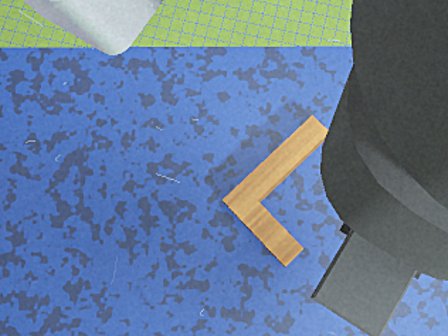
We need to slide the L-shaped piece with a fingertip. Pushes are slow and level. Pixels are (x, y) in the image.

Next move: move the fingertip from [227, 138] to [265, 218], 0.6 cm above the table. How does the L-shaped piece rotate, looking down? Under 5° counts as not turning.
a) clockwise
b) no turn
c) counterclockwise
c
